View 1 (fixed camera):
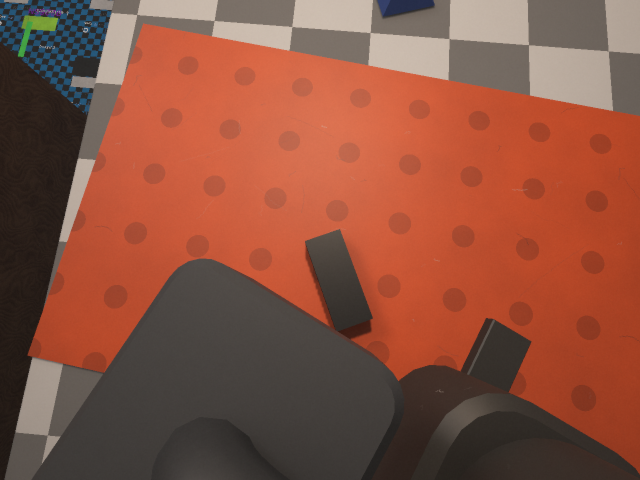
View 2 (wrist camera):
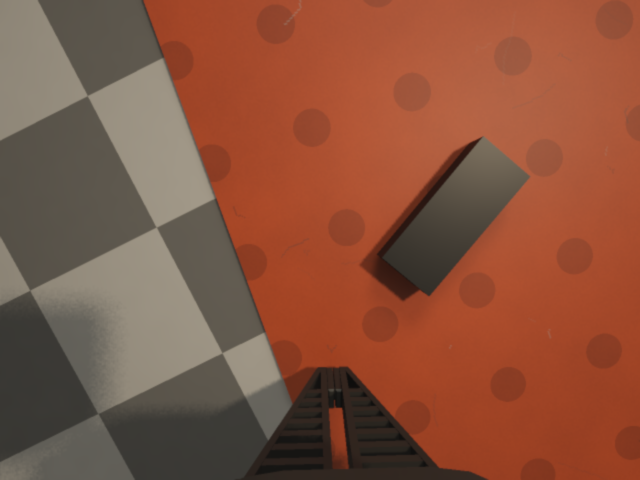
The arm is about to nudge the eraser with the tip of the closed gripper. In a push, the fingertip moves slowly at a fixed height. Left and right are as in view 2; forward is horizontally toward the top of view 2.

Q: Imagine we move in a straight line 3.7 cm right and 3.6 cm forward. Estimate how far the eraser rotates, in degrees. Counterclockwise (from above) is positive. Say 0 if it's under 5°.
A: 13
